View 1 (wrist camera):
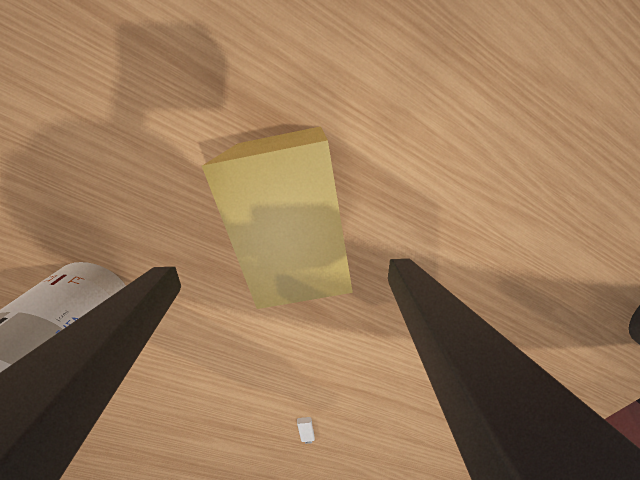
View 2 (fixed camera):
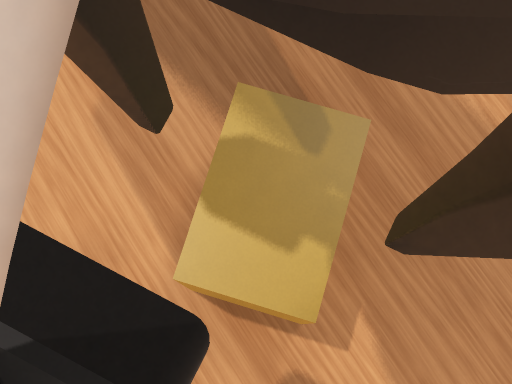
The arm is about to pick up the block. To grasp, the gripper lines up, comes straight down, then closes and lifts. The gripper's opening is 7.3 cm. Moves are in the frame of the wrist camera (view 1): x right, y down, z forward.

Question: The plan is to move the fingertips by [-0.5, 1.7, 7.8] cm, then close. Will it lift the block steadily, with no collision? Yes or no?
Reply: No

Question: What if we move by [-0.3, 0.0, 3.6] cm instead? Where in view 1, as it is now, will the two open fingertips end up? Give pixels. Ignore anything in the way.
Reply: [210, 266] and [363, 261]
